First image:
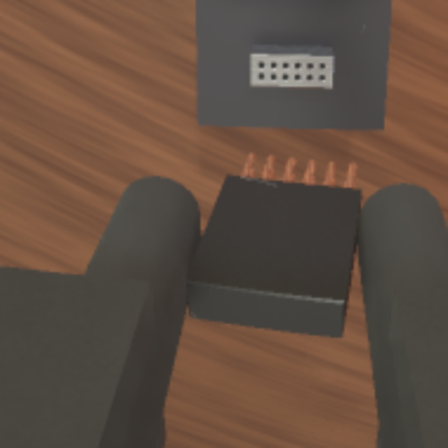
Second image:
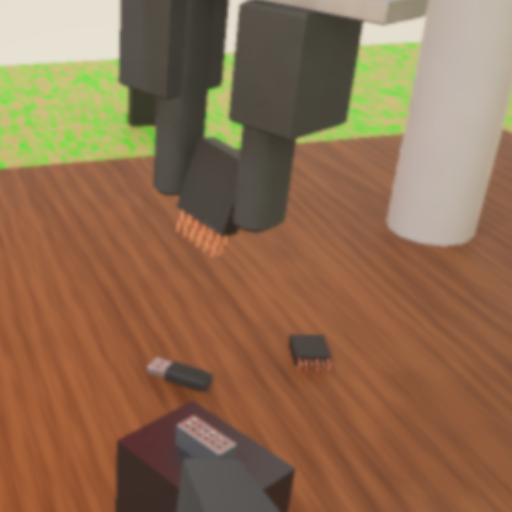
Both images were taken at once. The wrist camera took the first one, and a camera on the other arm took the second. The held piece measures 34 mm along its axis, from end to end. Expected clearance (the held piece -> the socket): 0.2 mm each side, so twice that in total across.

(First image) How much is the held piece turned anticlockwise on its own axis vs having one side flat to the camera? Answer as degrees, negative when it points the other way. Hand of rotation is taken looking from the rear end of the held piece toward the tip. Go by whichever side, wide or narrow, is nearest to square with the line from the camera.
11

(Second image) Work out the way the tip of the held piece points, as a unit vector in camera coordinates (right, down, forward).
[-0.26, 0.83, 0.50]

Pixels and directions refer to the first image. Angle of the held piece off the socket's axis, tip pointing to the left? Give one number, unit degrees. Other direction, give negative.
-9

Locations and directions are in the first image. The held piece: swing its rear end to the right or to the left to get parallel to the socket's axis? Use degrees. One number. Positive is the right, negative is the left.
9

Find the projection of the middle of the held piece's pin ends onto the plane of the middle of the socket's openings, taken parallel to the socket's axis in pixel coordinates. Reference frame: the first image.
[302, 37]

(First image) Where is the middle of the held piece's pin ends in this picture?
[301, 169]

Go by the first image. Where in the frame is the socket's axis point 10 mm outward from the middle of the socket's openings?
[291, 82]

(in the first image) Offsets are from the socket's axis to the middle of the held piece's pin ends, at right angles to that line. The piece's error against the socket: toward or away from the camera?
Toward

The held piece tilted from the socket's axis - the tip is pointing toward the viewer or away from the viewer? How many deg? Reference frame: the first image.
Toward, 12°

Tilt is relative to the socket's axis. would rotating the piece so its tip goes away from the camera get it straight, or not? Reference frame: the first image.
yes

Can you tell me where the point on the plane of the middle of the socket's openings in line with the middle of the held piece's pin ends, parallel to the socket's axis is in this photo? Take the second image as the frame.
[183, 440]

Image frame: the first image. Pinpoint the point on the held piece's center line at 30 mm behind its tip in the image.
[268, 293]

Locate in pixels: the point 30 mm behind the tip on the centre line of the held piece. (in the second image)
[227, 161]

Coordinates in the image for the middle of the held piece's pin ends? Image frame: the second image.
[198, 243]

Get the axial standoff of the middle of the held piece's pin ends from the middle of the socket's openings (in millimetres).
86.6 mm

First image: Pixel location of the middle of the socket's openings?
[291, 71]

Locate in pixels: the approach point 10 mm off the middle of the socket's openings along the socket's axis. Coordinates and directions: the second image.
[208, 413]

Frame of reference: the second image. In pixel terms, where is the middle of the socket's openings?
[206, 433]
